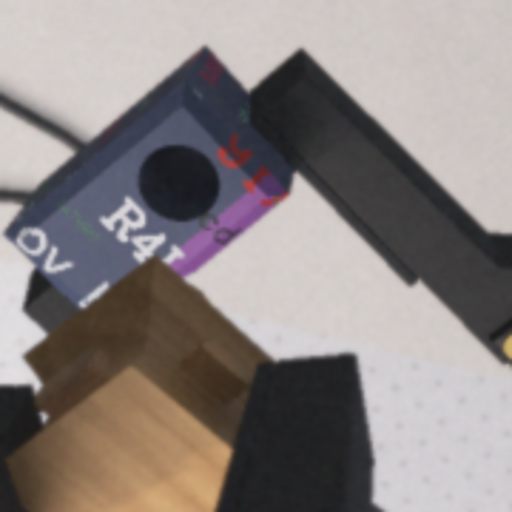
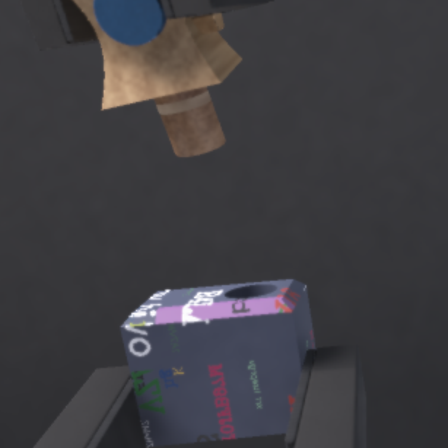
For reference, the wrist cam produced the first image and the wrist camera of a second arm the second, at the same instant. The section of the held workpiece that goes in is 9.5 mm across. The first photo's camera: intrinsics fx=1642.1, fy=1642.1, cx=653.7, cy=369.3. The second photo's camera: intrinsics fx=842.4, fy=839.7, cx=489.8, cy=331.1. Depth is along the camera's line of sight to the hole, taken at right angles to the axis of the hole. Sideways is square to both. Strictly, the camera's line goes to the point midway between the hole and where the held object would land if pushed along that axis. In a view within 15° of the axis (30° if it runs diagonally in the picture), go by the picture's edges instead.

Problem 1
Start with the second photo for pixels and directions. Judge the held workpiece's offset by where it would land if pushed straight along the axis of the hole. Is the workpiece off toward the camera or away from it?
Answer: toward
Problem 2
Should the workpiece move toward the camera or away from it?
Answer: away
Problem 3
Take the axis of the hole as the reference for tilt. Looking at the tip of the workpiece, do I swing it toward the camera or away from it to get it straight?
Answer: Toward
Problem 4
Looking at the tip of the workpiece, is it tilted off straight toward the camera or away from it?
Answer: Away
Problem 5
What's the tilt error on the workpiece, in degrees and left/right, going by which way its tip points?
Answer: 10° right
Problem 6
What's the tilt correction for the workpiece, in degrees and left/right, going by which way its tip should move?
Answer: 10° left
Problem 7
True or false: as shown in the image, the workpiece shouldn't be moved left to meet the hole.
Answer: True
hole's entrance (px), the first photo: (179, 183)
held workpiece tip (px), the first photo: (172, 310)
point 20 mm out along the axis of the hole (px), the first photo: (159, 226)
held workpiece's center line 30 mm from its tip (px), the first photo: (144, 462)
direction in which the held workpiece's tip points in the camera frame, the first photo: [-0.14, -0.57, 0.81]
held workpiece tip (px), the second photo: (201, 148)
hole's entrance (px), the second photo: (251, 291)
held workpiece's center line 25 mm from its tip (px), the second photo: (150, 11)
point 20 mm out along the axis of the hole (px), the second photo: (234, 195)
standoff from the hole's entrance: 30.3 mm
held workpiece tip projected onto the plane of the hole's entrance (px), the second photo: (228, 302)
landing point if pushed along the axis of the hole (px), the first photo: (200, 236)
